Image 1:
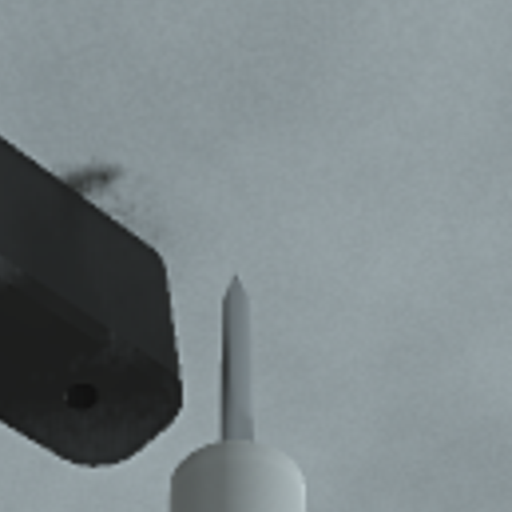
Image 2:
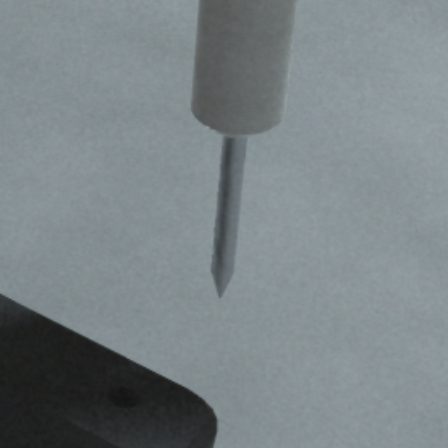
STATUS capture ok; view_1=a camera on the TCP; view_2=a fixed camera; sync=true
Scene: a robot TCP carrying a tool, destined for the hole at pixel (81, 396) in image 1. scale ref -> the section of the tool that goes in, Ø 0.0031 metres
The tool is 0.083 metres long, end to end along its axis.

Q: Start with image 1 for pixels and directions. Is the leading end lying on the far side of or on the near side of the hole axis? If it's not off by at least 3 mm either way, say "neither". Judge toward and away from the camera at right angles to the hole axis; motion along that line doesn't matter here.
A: Near side
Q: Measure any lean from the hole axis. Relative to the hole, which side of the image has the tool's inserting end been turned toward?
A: Right
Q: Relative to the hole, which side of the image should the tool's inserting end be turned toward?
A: Left
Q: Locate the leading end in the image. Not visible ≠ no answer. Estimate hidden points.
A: [236, 276]
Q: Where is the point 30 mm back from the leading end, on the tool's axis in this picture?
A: [237, 479]
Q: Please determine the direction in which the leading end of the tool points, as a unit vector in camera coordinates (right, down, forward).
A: [0.02, -0.61, 0.80]
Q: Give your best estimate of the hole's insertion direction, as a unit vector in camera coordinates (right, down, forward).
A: [-0.10, -0.60, 0.79]
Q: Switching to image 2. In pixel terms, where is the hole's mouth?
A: [123, 397]
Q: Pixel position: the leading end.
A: [220, 297]
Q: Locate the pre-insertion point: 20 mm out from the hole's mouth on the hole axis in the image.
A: [149, 275]
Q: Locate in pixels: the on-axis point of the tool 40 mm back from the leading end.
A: [243, 49]
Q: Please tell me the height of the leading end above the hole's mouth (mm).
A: 2.1 mm
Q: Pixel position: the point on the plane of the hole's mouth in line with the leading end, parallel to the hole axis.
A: [217, 308]
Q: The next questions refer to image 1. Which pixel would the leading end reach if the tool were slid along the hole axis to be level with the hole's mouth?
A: [234, 265]
